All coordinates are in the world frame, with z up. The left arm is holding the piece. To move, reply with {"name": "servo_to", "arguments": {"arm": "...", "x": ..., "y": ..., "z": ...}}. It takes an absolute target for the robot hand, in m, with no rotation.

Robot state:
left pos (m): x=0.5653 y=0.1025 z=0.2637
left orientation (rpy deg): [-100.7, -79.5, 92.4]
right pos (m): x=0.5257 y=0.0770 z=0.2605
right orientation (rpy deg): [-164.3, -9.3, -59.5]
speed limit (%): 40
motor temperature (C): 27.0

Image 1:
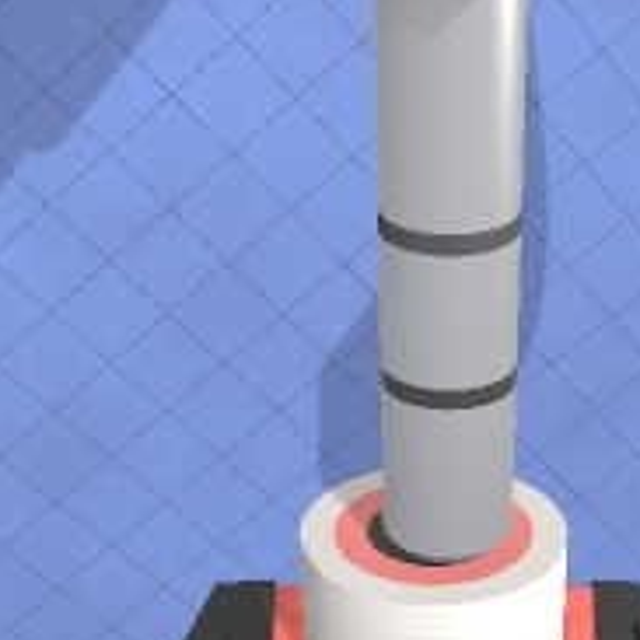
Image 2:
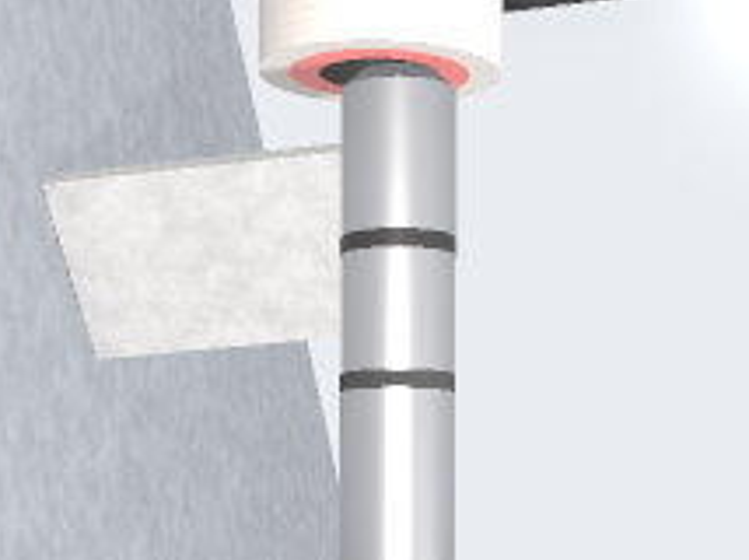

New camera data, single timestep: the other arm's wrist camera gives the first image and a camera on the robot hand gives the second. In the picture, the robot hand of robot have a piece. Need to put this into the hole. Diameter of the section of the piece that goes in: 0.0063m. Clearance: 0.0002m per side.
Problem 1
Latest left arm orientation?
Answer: [-100.7, -79.5, 92.4]
